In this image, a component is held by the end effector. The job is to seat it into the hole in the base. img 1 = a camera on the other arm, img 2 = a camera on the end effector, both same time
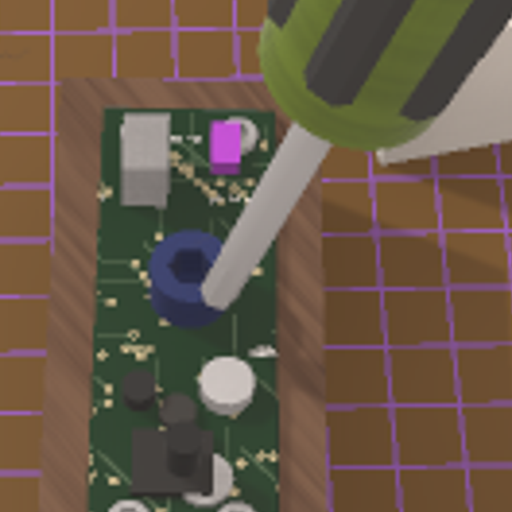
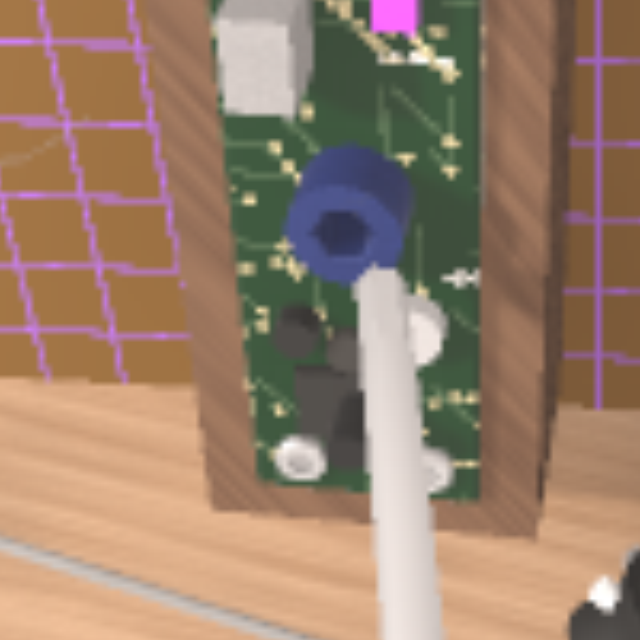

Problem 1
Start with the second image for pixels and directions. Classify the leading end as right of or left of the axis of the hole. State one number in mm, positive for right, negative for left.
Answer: 4.6
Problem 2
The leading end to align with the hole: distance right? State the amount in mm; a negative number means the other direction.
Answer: -4.6
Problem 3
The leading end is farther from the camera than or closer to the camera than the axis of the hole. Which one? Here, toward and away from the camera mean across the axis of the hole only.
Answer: Farther
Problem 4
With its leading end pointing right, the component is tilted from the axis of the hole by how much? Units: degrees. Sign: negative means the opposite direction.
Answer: -13
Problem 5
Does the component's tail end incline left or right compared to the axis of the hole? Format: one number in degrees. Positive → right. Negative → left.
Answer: 13
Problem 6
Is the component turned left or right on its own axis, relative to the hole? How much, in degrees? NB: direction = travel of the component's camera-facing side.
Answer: Hard to tell from this view: somewhere between 0° and 29° right. I'd look again from closer, or from another side.
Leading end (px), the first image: (217, 294)
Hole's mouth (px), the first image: (191, 265)
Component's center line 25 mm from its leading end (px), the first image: (273, 200)
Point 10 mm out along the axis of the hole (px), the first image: (193, 224)
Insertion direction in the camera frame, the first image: [0.03, 0.41, 0.91]
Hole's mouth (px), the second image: (343, 236)
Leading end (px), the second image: (381, 282)
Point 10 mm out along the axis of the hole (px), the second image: (323, 301)
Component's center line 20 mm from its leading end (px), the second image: (394, 431)
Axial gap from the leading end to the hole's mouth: 0.6 mm
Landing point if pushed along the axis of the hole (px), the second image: (382, 279)
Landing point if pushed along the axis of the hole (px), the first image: (217, 296)
